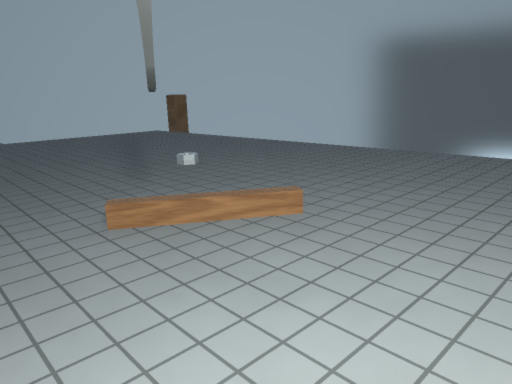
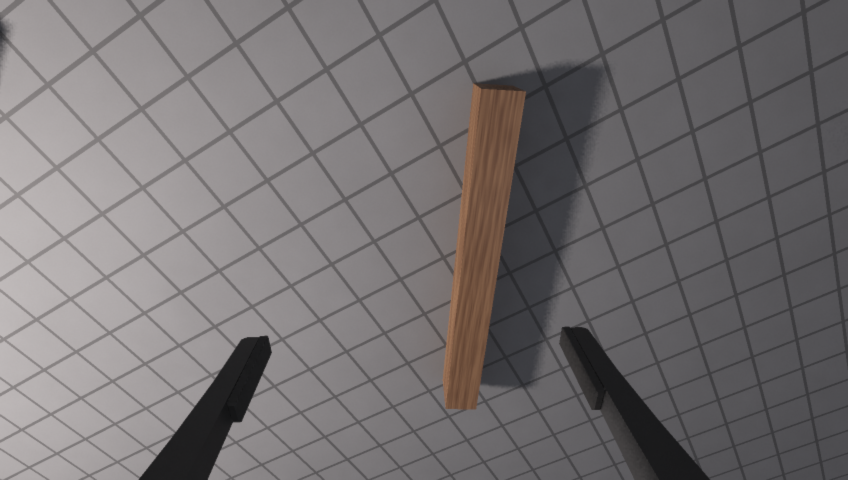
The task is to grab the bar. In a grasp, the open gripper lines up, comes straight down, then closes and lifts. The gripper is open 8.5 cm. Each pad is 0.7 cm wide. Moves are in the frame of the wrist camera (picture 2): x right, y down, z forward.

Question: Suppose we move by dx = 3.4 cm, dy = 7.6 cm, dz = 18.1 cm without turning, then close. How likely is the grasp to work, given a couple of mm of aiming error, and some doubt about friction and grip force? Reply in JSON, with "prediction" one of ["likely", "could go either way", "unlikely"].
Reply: {"prediction": "likely"}

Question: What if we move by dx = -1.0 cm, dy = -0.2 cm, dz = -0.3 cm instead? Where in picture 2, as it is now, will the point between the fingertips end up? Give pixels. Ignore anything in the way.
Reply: (382, 333)

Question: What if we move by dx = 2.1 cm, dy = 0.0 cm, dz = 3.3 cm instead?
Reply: (475, 318)

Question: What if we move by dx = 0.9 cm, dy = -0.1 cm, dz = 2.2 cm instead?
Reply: (442, 319)

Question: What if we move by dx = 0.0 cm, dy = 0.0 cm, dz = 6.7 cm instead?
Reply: (419, 303)

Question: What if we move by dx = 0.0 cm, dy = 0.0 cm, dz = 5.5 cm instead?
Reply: (418, 308)

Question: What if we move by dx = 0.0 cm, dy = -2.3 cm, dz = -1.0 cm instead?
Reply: (415, 263)

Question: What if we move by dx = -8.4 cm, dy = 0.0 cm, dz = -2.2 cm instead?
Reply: (66, 361)
